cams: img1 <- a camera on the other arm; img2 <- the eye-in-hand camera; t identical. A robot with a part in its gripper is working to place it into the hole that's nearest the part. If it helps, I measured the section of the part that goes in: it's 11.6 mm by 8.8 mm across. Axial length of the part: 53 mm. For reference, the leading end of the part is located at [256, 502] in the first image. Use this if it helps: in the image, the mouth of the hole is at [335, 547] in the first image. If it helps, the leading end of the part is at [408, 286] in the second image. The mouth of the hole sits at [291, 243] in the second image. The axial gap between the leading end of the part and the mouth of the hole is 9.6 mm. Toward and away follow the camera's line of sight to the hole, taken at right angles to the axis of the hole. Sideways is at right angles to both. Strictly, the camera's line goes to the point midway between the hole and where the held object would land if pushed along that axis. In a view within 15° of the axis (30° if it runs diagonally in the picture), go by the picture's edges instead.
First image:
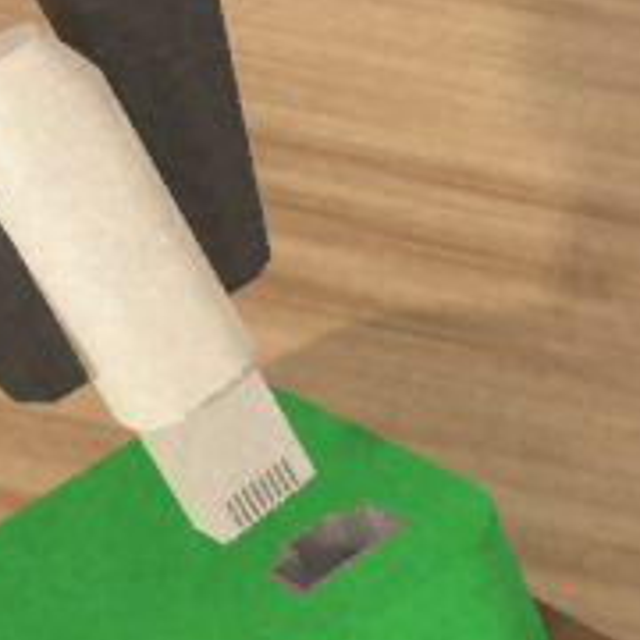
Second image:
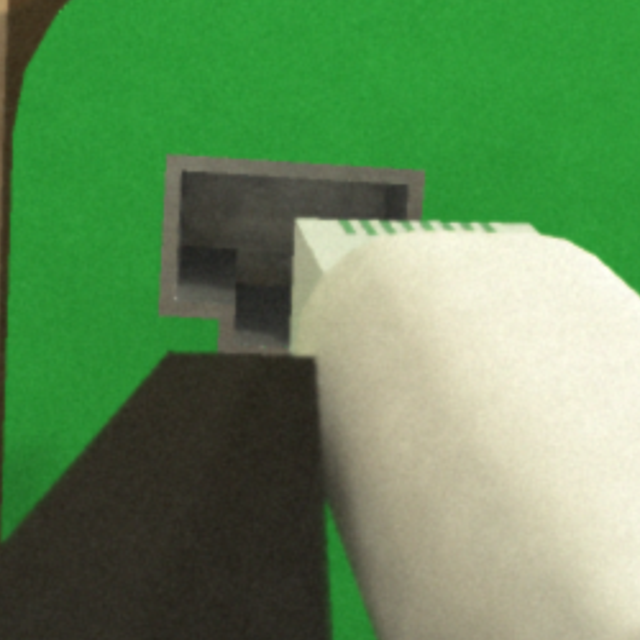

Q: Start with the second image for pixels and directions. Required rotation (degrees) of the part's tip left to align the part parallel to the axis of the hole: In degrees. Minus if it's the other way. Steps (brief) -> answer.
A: Tip at [408, 286]
30 mm back along its center line: [536, 474]
If it were straight, that would be at [469, 468]
The difference has a component of 67.4 px right
At about 27.58 px/mm, that's 67.4 / 27.58 = 2.4 mm
Its back end leans asin(2.4 / 30) = 5° that way, so its tip points left
Answer: -5

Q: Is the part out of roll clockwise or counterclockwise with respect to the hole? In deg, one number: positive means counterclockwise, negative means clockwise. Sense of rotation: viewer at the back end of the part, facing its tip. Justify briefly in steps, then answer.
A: Across its tip, its midline runs from [291, 283] to [523, 288]
Matched to the hole, that would run from [292, 281] to [522, 290]
So it's rolled about 1° counterclockwise
Answer: +1

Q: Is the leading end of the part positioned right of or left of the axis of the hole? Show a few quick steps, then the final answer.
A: Tip at [408, 286], hole at [291, 243]
Gap along the axis ≈ 9.6 mm
Pushed straight in, it lands at [395, 246]
Its miss has a component of 104.2 px right
Scale that way ≈ 18.57 px/mm
Offset = 104.2 / 18.57 = 5.6 mm
Answer: Right

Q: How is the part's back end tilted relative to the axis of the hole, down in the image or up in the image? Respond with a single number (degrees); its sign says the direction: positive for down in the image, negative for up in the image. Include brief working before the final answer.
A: Tip at [408, 286]
30 mm back along its center line: [536, 474]
If it were straight, that would be at [469, 468]
The difference has a component of 7.4 px down in the image
At about 26.38 px/mm, that's 7.4 / 26.38 = 0.3 mm
Its back end leans asin(0.3 / 30) = 1° that way, so its tip points up in the image
Answer: +1

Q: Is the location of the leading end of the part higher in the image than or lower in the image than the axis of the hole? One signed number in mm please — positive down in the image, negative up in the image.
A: +0.2

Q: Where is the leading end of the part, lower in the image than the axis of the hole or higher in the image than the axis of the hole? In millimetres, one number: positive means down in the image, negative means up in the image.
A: +0.2
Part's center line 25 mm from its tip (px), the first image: [139, 302]
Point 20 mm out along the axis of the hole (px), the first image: [262, 387]
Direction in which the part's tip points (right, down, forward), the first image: [0.37, 0.80, 0.47]
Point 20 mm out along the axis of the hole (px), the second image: [300, 332]
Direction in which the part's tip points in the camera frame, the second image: [-0.11, -0.28, 0.95]
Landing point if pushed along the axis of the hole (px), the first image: [292, 578]

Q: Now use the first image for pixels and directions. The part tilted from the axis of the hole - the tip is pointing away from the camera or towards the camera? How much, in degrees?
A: 1° away
